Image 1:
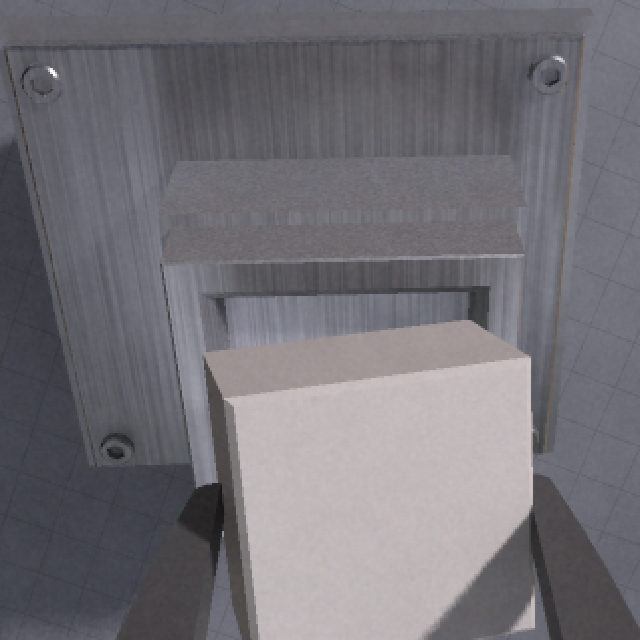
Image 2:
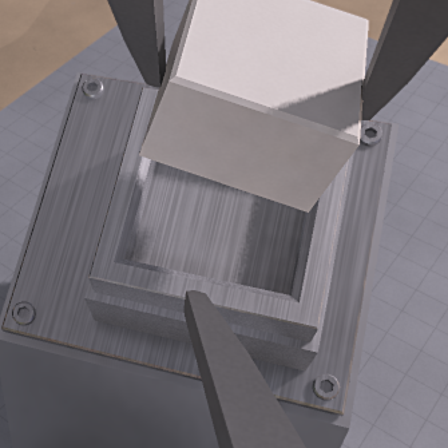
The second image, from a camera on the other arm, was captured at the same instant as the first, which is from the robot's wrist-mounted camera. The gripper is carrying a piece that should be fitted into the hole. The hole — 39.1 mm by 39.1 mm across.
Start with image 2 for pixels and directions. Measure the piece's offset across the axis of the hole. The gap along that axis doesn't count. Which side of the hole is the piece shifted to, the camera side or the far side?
The far side, 7 mm.
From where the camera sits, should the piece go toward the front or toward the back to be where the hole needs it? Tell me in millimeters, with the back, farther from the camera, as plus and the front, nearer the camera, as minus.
-7 mm
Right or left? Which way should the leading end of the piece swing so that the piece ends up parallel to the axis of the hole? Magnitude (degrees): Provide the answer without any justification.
Right, 16°
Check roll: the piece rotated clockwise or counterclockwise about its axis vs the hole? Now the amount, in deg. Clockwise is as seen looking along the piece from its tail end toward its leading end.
0°
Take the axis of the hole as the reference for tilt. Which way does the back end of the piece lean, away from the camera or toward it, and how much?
Away from the camera, 16 degrees.
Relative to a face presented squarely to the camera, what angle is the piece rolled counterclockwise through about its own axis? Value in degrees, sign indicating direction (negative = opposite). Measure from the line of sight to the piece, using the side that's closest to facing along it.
11
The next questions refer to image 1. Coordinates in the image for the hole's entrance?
(349, 409)
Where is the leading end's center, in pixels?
(348, 461)
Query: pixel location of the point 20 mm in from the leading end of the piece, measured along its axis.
(387, 516)
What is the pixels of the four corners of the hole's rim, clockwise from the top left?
(213, 304), (476, 298), (468, 500), (238, 507)
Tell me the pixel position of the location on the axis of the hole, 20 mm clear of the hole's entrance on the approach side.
(349, 489)
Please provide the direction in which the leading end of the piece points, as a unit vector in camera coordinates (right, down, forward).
[-0.28, -0.27, 0.92]
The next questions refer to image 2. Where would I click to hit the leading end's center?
(234, 125)
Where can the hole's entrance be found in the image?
(223, 198)
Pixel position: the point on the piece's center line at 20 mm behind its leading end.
(271, 56)
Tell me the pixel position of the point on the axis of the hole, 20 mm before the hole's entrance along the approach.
(226, 160)
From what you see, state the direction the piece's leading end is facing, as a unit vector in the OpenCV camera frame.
[-0.17, 0.55, 0.82]
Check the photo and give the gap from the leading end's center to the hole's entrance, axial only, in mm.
23 mm
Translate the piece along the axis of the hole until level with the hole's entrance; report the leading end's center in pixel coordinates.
(229, 171)
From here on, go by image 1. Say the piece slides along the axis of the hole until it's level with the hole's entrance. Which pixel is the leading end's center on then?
(348, 370)
